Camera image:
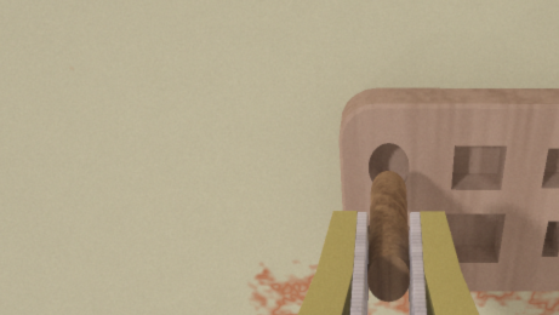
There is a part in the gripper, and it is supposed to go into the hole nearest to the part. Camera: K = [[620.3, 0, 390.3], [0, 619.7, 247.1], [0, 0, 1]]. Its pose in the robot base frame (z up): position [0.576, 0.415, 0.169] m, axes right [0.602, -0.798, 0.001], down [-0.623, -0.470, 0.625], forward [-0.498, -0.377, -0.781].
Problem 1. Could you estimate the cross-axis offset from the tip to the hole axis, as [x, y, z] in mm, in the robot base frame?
[0.8, 0.6, 0.0]

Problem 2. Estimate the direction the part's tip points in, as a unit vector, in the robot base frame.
[0.00, 0.00, -1.00]

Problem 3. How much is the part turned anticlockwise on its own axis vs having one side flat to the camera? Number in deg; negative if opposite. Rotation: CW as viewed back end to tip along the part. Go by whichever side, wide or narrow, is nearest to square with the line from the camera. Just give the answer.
0

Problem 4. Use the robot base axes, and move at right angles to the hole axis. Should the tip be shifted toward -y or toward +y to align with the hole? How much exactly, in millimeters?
0.6 mm +y

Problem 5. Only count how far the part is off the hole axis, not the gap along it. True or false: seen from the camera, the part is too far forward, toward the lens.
False

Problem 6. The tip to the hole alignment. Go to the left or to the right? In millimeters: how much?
0.0 mm

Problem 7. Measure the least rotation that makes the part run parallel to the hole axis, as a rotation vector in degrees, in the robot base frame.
[0, 0, 0]

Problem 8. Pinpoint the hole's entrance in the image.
(388, 168)

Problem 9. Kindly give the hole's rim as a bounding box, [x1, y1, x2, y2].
[368, 143, 409, 191]

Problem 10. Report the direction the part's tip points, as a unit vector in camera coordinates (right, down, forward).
[0.00, -0.62, 0.78]

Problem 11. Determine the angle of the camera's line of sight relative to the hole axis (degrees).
31

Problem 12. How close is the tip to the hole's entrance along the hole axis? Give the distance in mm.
11.9 mm

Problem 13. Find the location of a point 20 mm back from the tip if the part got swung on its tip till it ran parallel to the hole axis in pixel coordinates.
(388, 236)

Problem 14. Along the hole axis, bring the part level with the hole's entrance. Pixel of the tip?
(388, 170)
